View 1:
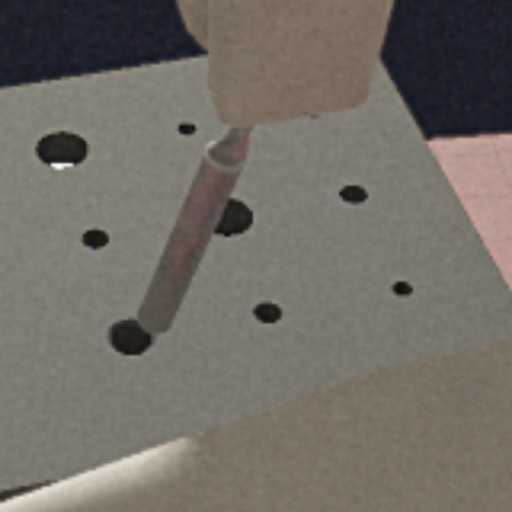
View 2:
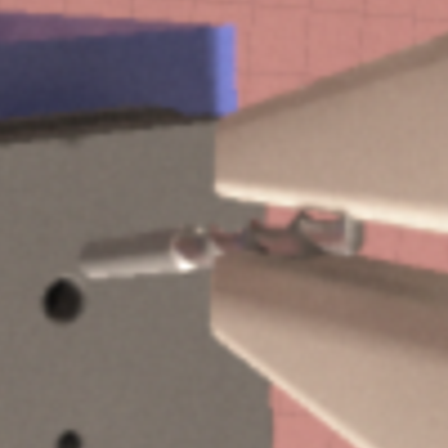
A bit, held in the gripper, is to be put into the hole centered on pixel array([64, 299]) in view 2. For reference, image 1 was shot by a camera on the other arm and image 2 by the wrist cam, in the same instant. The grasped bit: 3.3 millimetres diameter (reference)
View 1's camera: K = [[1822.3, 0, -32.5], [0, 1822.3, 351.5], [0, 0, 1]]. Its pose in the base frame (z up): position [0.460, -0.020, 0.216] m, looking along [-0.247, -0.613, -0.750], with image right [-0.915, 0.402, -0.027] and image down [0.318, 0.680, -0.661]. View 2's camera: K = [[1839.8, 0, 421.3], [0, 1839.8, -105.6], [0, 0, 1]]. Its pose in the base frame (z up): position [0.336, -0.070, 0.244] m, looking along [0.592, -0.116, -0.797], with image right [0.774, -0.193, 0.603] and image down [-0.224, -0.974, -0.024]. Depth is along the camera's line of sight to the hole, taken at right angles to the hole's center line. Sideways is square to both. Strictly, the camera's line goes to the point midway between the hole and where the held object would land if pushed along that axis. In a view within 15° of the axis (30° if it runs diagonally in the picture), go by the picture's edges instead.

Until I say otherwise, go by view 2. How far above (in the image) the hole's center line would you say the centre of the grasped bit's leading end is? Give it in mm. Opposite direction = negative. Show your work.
Leading end at (95, 258), hole at (64, 299)
Gap along the axis ≈ 7.3 mm
Pushed straight in, it lands at (58, 248)
Its miss has a component of 46.9 px toward the top of the picture
Scale that way ≈ 11.18 px/mm
Offset = 46.9 / 11.18 = 4.2 mm
Final answer: 4.2
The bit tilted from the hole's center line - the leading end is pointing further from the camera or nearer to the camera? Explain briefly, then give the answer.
If it were straight, the bit would be seen about 29° from end-on
It's seen about 18° from end-on
Its back end leans 29 - 18 = 11° nearer to the camera, so its leading end points further from the camera
Final answer: Further
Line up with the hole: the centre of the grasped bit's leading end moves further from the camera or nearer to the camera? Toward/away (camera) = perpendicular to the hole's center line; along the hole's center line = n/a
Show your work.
View 2: leading end at (95, 258), hole at (64, 299)
View 1: leading end at (153, 320), hole at (131, 337)
Let g be the gap along the axis, d the offset away from view 2's camera, and s the offset downward in view 2
s ≈ -4.2 mm
In view 2 it looks 1.3 mm out along the axis: 0.47 g + 0.88 d + 0.02 s = 1.3
In view 1 it looks 1.6 mm out along the axis: 0.67 g + 0.07 d + 0.74 s = 1.6
Solving: g = 7.3 mm, d = -2.3 mm
Final answer: Further
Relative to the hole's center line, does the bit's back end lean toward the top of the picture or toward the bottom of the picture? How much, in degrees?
Up, 6°
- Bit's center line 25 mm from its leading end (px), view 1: (229, 146)
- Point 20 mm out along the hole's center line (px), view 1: (140, 182)
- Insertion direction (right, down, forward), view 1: [0.03, 0.66, 0.75]
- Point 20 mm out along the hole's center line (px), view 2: (171, 335)
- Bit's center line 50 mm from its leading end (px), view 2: (332, 231)
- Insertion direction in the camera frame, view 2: [-0.60, 0.02, 0.80]
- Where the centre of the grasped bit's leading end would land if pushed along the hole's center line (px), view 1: (149, 373)
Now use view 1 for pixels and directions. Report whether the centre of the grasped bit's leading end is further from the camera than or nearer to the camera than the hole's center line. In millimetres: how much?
Nearer, 4.4 mm
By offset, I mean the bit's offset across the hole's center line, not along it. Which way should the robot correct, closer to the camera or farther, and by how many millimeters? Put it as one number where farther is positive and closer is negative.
+4.4 mm
